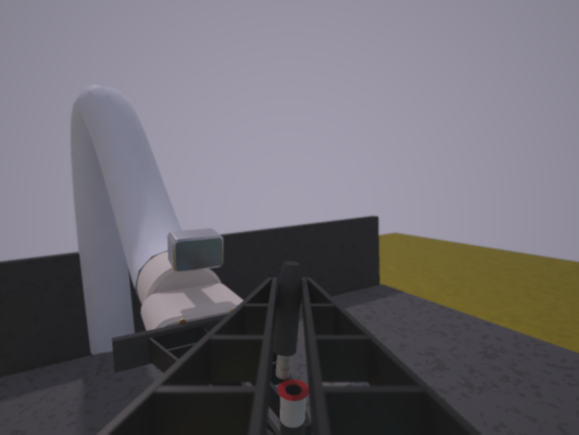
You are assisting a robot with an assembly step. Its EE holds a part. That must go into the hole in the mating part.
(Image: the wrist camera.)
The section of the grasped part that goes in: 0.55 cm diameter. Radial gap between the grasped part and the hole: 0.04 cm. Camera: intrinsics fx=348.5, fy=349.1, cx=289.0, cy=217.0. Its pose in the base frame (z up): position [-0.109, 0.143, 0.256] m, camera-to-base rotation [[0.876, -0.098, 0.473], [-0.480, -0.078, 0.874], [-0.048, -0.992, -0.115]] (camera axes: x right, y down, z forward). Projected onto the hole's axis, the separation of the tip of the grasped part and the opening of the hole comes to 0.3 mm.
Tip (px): (282, 376)
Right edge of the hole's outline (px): (301, 390)
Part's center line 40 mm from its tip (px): (290, 278)
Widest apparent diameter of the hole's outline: 17 px
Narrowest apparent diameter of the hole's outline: 11 px
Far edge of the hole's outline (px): (293, 384)
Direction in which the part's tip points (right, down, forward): [-0.08, 0.99, 0.14]
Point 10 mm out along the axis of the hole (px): (294, 365)
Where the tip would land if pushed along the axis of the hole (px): (282, 377)
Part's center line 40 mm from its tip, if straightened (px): (285, 280)

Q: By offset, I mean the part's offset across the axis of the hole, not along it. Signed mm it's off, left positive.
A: 4.2 mm

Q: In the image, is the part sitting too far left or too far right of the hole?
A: Left

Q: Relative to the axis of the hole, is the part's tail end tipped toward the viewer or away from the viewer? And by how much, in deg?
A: Away, 3°

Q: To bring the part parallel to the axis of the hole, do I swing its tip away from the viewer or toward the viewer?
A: Away

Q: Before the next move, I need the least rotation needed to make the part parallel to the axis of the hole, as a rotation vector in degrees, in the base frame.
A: [2, -4, 0]

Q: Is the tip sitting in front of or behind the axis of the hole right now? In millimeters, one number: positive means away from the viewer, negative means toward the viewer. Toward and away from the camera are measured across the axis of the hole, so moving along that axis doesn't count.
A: 7.1

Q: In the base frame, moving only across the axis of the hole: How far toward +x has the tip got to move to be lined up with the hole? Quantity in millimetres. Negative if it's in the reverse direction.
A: 0.2
